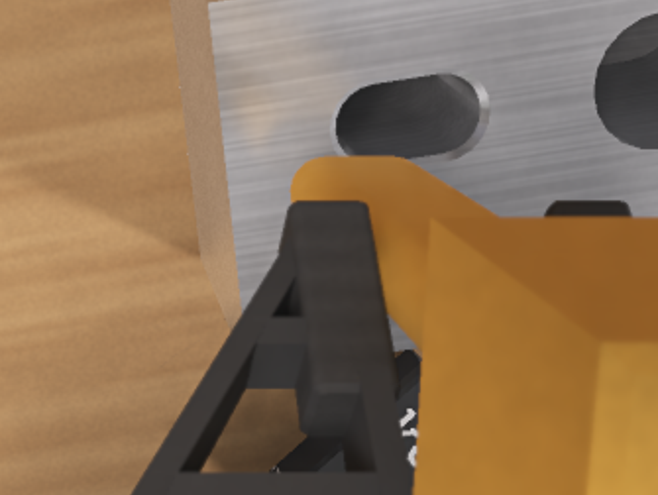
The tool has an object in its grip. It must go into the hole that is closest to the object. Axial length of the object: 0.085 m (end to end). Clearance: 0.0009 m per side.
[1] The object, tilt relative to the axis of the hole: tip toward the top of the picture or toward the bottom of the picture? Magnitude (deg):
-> down, 7.6°
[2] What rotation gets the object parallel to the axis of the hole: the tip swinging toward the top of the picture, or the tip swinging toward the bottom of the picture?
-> up
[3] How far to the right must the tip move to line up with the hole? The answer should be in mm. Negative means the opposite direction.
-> +7.2
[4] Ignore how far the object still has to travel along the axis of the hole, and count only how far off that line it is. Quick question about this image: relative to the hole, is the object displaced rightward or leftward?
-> It's displaced leftward.
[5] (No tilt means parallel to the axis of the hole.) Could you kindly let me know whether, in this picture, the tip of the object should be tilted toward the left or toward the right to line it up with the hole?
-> The tip should be tilted toward the left.
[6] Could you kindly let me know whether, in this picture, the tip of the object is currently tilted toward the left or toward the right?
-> The tip is tilted toward the right.
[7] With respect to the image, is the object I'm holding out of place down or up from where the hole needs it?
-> down
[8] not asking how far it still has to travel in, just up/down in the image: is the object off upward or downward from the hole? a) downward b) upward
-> a
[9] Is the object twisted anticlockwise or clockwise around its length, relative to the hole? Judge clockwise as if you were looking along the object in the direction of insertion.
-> clockwise
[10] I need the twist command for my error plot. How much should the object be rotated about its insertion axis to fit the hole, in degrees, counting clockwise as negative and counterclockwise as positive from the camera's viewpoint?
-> 8.7°
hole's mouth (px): [410, 121]
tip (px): [357, 190]
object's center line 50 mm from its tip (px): [526, 330]
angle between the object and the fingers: 40.7°
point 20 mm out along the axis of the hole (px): [474, 178]
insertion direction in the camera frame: [-0.05, -0.35, 0.94]
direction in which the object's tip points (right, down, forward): [0.00, -0.22, 0.98]
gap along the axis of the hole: 8.0 mm
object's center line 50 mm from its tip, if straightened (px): [551, 424]
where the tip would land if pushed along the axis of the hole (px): [338, 167]
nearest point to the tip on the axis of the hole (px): [433, 142]
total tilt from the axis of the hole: 8.1°
